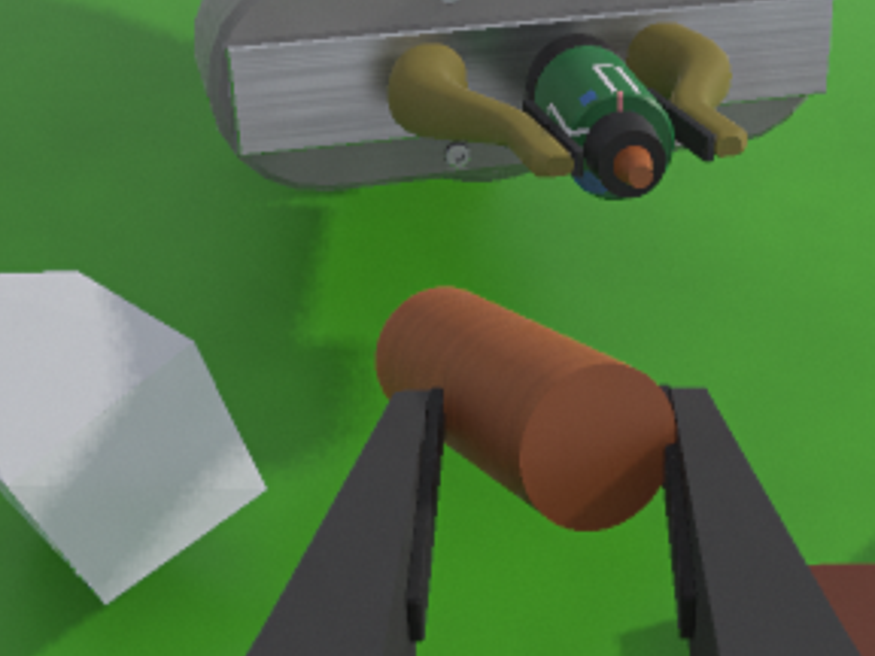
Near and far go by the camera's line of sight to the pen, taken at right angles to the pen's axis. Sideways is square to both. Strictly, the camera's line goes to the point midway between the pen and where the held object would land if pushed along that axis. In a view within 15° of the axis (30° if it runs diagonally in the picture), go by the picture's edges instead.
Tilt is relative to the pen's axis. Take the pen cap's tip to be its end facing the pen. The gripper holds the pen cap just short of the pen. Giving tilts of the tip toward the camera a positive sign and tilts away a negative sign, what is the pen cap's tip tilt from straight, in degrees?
-4°
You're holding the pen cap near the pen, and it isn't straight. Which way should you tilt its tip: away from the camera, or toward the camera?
toward
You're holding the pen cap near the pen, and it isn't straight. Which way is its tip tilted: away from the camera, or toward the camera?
away
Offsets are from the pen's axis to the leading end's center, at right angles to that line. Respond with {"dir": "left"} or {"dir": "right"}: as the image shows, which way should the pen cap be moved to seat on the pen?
{"dir": "right"}
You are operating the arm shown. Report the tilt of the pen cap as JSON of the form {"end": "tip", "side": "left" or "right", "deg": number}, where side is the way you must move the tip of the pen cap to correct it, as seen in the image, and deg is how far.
{"end": "tip", "side": "right", "deg": 19}
